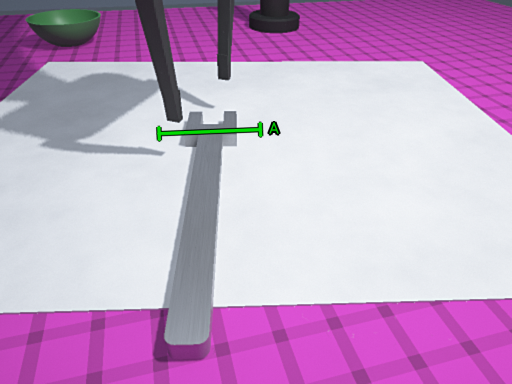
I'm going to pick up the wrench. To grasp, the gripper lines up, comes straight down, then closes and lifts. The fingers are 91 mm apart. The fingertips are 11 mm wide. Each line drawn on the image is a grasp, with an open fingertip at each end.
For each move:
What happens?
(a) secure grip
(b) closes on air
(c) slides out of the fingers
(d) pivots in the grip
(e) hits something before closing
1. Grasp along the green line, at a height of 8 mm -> d
